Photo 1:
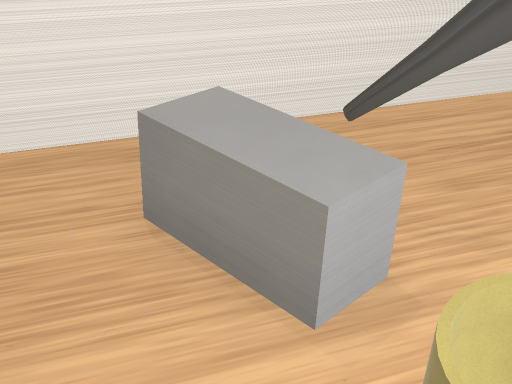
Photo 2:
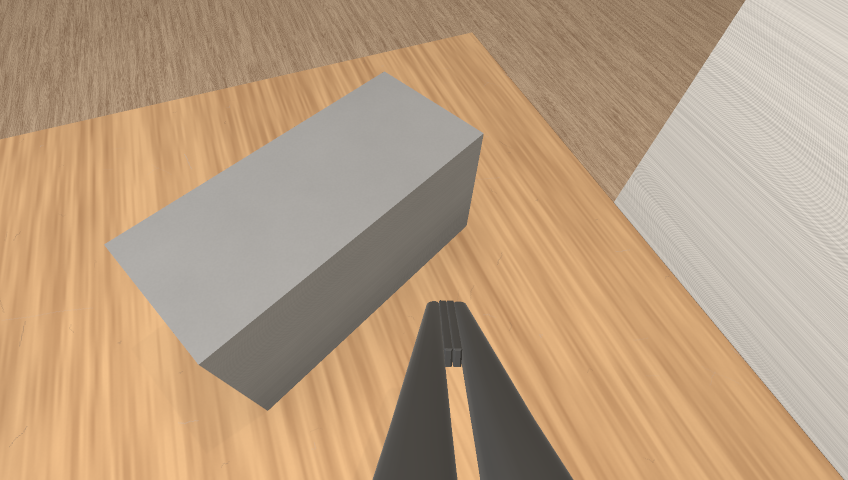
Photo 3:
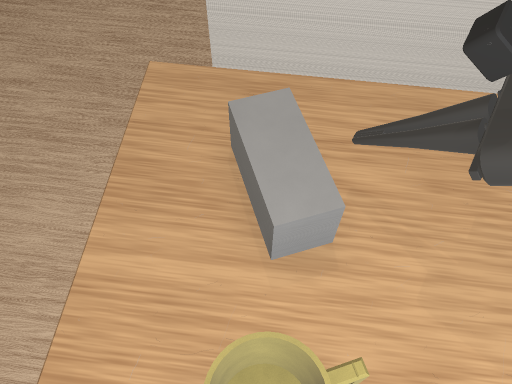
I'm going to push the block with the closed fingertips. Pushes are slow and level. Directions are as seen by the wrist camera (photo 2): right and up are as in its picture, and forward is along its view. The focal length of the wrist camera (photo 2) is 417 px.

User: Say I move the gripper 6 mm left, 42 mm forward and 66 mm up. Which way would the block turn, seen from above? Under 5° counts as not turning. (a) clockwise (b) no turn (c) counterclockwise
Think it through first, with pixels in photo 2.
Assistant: The push goes from [446, 307] to [427, 143].
In photo 2, it goes mostly up.
The center of mass is at [328, 232]. Projected to the push's height, it's at [317, 195].
The push's line passes right of the center of mass.
Pushing up, right of the center of mass, turns it counterclockwise.
Answer: c

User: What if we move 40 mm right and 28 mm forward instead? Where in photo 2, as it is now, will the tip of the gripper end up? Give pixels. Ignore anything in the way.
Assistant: [541, 296]

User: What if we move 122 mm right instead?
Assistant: [805, 307]

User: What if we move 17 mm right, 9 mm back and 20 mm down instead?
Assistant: [501, 374]

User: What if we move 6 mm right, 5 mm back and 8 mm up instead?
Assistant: [464, 284]

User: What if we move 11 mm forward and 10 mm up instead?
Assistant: [444, 276]

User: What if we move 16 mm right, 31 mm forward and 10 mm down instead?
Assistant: [480, 319]

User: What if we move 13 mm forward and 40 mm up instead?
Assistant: [444, 193]

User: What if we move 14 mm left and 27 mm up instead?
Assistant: [404, 227]
